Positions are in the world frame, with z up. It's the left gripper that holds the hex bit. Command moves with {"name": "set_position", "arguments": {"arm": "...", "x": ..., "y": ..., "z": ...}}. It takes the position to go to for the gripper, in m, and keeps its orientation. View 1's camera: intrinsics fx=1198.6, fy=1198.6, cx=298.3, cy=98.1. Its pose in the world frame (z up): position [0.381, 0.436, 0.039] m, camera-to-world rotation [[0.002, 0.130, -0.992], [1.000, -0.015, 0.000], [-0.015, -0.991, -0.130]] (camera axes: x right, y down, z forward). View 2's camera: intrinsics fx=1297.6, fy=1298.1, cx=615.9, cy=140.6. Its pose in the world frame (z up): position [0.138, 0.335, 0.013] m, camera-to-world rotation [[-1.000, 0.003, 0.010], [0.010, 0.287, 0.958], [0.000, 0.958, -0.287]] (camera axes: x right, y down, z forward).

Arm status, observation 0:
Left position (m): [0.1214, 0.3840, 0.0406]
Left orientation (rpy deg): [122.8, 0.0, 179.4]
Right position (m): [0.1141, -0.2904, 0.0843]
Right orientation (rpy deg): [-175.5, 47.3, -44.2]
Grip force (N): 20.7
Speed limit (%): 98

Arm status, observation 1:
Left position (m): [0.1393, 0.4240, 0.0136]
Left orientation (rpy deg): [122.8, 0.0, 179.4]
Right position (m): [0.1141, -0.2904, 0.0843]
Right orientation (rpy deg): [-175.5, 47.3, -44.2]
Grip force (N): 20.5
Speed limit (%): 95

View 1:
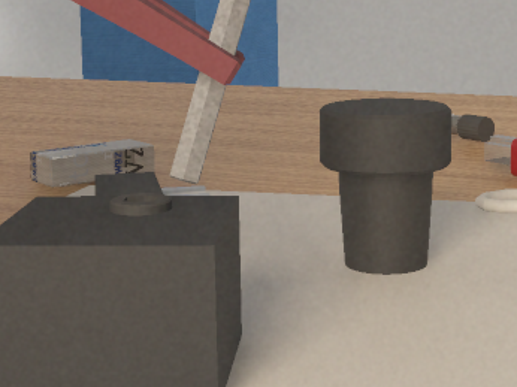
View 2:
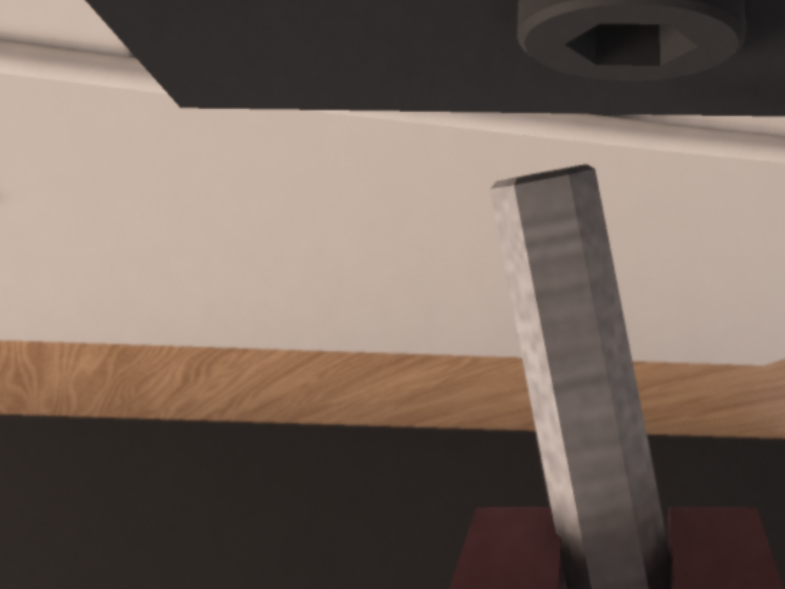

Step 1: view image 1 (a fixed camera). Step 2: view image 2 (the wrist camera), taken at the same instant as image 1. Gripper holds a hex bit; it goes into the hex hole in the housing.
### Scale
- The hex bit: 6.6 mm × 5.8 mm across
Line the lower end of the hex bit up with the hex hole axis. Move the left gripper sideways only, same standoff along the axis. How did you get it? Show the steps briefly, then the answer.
Now at [0.1393, 0.4240, 0.0136]
Move by [-0.0056, -0.0095, 0.0000]
x: 0.1393 - 0.0056 = 0.1337
y: 0.4240 - 0.0095 = 0.4145
z: 0.0136 + 0.0000 = 0.0136
Final answer: {"name": "set_position", "arguments": {"arm": "left", "x": 0.1337, "y": 0.4145, "z": 0.0136}}
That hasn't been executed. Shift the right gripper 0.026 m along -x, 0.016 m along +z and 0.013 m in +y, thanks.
{"name": "set_position", "arguments": {"arm": "right", "x": 0.0881, "y": -0.2774, "z": 0.1003}}
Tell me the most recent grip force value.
20.5 N
